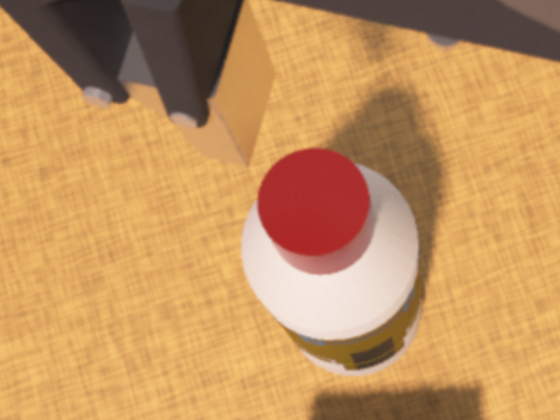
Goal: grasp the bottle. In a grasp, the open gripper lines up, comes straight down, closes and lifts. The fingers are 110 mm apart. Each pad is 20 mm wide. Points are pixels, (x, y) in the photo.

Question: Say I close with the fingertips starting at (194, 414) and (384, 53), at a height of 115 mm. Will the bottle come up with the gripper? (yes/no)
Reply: yes
